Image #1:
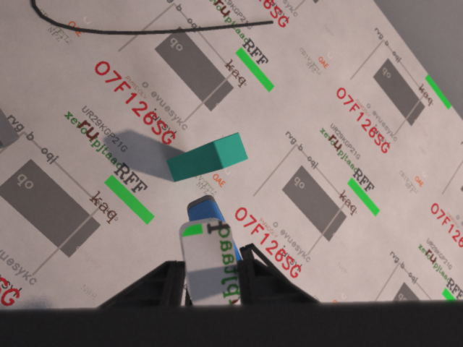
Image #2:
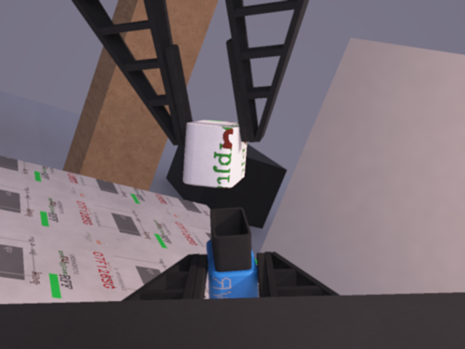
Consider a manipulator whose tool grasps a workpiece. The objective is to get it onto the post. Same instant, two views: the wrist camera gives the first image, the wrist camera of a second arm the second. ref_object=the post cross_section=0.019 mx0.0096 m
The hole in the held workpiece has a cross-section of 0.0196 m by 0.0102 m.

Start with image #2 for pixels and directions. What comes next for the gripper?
Tilt the workpiece's back end 6 deg to the left and 9 deg nearer to the camera, pivoting on its leading end. Twist it 18 deg anticlockwise, as seen from its back end. Move the workpiece 3.5 mm to the right and 8.5 mm nearer to the camera. Then guide it straight on.
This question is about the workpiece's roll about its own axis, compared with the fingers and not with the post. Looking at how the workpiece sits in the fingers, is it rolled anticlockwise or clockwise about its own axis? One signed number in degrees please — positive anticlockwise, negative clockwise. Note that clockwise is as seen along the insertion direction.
8
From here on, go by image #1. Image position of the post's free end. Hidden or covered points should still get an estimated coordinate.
(223, 267)
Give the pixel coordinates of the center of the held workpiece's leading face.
(205, 257)
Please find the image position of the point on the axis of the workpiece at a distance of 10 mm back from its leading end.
(209, 262)
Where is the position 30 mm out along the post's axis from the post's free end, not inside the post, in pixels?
(235, 307)
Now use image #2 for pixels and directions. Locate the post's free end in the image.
(229, 221)
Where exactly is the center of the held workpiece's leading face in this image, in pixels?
(215, 179)
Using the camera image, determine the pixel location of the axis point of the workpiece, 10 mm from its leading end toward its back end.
(217, 143)
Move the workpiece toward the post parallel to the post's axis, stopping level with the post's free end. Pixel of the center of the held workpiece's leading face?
(216, 209)
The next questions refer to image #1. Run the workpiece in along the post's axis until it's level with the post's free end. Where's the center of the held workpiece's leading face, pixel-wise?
(203, 248)
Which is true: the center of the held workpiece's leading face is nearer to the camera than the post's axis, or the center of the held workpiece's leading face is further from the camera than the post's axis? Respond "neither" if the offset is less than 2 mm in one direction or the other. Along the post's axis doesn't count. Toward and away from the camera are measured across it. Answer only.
Nearer
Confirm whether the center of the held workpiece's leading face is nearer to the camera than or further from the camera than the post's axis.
Nearer
